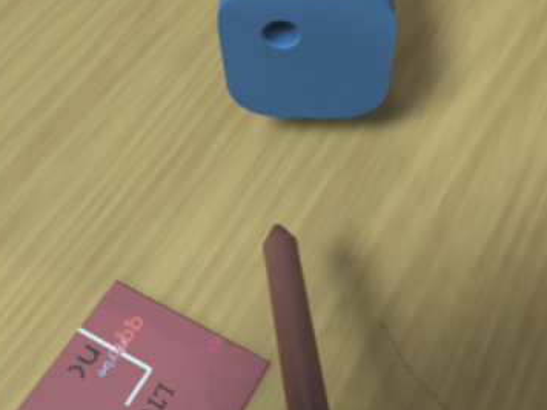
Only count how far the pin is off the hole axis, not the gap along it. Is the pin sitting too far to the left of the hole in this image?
No

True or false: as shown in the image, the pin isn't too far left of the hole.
True

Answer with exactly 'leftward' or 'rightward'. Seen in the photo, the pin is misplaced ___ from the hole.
rightward

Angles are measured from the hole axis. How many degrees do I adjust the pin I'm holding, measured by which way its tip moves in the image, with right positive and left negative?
10°

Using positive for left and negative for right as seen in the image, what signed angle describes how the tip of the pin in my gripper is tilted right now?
10°

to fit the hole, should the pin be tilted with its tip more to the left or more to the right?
right

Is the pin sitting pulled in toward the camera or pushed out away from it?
Pushed out away from the camera, 8.3 mm.

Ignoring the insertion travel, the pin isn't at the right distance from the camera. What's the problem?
It's too far from the camera.

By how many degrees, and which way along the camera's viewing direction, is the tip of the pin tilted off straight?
7° away from the camera

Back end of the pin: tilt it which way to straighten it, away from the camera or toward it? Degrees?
Away from the camera, 7°

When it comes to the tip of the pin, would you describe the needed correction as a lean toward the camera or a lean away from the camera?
Toward
